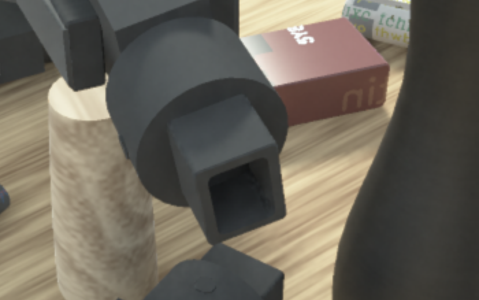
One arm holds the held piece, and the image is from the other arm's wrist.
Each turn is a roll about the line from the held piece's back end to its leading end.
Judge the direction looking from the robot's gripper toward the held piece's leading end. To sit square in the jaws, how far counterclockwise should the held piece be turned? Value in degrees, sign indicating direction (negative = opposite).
10.7
